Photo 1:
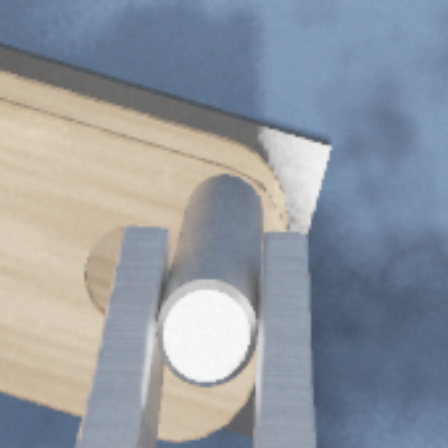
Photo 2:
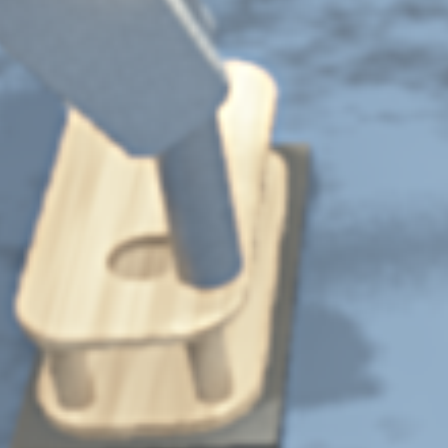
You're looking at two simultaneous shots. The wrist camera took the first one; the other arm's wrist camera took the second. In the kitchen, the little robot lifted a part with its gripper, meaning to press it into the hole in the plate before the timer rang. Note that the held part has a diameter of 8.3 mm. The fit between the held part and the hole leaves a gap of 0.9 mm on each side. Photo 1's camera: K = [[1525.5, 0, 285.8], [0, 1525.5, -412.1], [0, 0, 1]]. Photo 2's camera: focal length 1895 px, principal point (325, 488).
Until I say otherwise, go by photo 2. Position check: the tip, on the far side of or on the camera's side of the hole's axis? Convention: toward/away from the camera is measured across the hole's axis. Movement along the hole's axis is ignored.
camera's side
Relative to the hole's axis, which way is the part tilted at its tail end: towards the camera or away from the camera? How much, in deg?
0 degrees
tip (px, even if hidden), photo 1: (224, 213)
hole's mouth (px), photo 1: (131, 274)
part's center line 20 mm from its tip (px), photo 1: (216, 268)
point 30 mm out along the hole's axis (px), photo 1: (98, 375)
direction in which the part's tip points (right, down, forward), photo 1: [0.00, 0.15, 0.99]
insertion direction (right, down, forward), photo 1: [0.00, 0.15, 0.99]
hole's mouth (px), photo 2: (146, 257)
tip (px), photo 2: (211, 273)
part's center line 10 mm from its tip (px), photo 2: (198, 203)
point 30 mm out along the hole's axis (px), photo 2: (100, 39)
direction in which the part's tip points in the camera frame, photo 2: [0.11, 0.74, 0.66]
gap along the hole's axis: 2 mm
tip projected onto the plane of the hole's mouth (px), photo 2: (214, 289)
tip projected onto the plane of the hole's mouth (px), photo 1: (225, 208)
